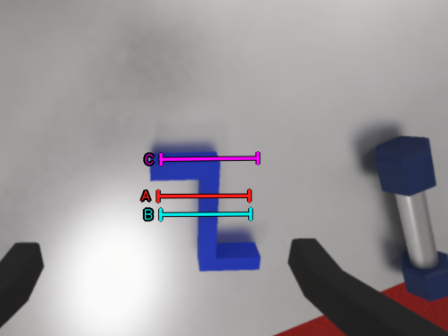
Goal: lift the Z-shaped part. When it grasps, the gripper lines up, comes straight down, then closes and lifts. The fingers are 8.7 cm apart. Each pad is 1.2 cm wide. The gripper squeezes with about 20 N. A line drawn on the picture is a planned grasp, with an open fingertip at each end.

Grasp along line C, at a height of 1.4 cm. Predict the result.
A finger hits the Z-shaped part on the way in.
